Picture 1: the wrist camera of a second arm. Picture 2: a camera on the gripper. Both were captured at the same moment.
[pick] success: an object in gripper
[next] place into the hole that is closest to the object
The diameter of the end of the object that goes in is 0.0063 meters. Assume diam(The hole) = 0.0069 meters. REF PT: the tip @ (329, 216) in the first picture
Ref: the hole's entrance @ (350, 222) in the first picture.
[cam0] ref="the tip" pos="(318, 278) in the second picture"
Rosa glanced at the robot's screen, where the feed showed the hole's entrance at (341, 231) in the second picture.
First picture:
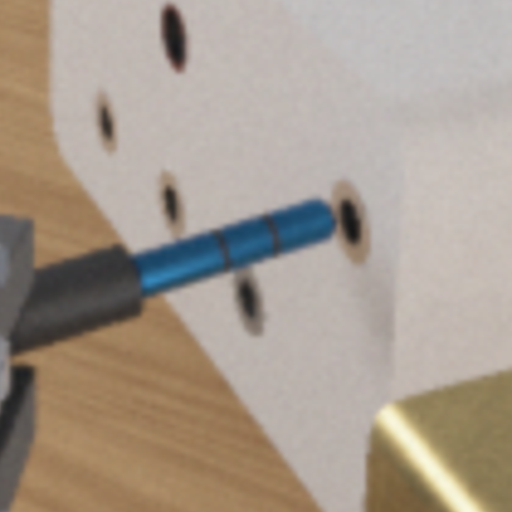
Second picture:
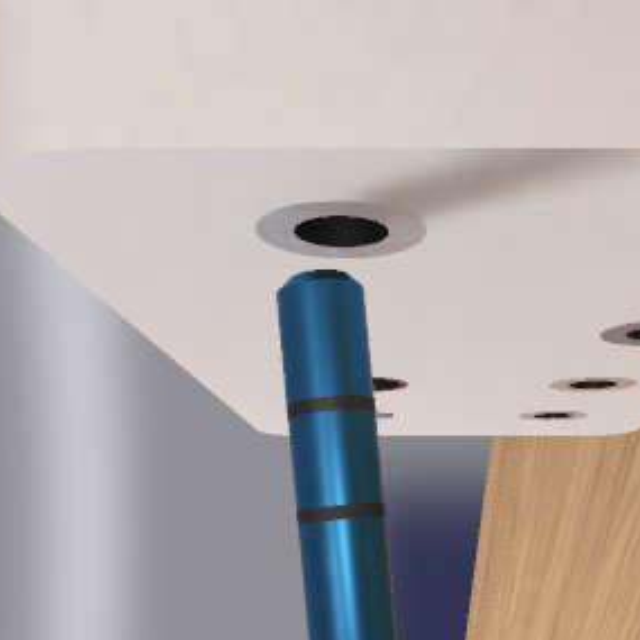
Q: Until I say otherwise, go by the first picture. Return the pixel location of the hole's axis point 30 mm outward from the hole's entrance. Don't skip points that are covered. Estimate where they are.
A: (151, 266)

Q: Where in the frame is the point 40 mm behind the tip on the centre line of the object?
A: (58, 302)

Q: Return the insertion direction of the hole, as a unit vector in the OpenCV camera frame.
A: [0.90, -0.13, 0.42]

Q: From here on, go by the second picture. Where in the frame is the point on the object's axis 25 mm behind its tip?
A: (351, 624)

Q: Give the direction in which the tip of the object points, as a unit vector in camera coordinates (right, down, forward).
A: [-0.09, -1.00, 0.00]

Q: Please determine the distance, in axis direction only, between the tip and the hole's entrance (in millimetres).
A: 3 mm

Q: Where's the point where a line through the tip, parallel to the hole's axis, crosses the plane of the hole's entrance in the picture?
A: (318, 231)

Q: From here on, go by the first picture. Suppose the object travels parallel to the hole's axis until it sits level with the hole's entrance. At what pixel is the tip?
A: (350, 212)

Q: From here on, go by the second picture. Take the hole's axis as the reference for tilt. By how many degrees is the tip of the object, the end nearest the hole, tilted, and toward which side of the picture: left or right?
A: 5° to the left

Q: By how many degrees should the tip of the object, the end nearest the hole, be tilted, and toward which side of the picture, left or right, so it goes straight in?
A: 5° to the right

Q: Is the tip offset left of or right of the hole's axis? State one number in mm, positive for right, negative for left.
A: -2

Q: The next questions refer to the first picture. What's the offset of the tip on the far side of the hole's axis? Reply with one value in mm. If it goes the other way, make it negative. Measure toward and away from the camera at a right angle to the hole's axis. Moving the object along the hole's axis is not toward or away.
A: -1

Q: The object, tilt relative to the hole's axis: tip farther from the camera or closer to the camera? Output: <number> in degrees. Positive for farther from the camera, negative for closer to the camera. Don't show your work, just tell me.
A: -3
